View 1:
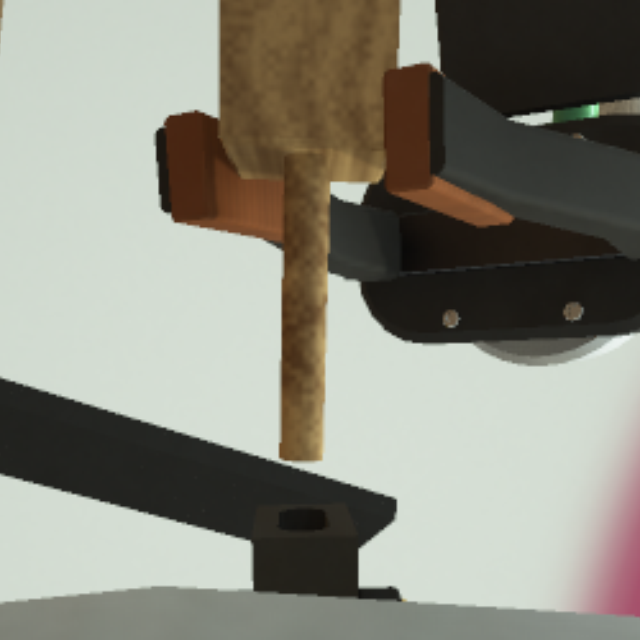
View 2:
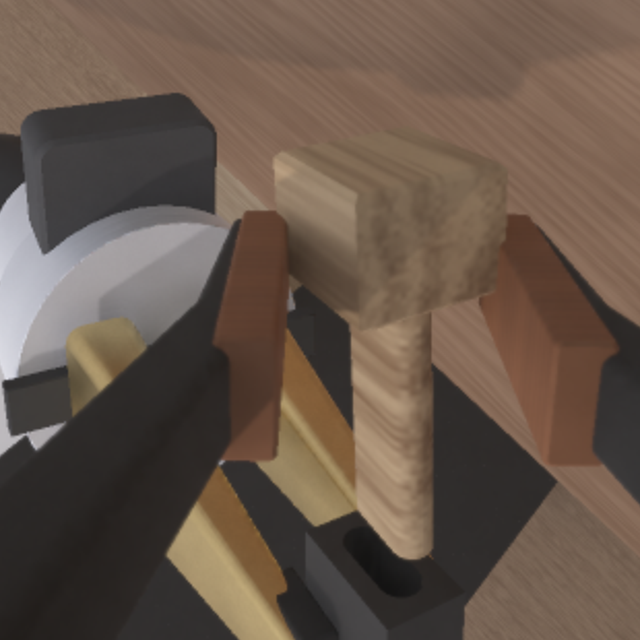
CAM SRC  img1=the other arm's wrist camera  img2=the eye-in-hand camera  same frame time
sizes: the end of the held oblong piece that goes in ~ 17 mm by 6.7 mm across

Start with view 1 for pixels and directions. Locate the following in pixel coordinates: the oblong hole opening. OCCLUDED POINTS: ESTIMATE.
(303, 519)
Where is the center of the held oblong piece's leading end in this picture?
(301, 454)
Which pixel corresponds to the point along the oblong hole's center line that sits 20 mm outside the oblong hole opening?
(300, 391)
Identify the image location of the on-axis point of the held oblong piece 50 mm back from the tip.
(308, 119)
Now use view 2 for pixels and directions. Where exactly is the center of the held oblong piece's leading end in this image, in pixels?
(393, 523)
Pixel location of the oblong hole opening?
(381, 560)
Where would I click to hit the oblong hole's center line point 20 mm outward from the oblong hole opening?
(383, 459)
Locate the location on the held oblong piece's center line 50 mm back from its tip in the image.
(387, 241)
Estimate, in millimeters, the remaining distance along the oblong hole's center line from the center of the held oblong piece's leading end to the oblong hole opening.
10 mm
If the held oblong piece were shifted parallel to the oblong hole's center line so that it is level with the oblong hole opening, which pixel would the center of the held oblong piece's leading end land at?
(392, 573)
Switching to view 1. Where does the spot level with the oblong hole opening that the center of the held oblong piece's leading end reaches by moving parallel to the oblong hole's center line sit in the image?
(303, 515)
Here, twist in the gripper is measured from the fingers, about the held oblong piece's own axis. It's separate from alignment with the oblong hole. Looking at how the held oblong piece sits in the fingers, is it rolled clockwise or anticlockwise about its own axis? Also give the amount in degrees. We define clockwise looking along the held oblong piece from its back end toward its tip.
anticlockwise, 27.9°
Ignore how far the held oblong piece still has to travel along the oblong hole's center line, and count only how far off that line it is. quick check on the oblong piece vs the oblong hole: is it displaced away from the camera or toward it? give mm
away from the camera, 3 mm
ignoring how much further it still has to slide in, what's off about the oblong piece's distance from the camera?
it's too far
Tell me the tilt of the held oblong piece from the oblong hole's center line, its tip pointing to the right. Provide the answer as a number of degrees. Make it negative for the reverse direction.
-2.4
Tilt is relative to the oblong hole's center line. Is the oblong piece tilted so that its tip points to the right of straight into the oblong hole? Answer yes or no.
no
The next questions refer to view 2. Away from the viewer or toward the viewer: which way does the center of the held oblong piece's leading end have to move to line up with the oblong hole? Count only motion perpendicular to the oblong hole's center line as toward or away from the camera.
away
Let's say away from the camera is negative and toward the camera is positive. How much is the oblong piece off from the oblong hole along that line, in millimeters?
+3 mm
